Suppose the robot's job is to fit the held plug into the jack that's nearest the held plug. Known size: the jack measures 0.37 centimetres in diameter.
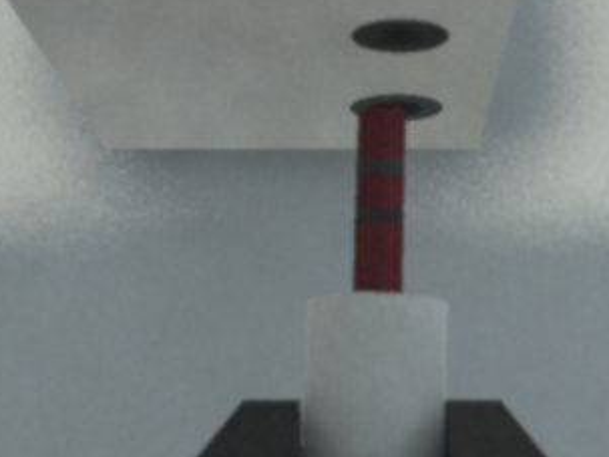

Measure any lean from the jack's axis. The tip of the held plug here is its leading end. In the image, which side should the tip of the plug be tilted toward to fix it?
Left
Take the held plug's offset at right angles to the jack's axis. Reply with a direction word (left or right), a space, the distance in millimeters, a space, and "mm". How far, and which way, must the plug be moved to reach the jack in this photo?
right 1.3 mm
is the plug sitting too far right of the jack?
no
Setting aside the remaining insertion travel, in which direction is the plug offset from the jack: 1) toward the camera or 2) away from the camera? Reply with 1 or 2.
2
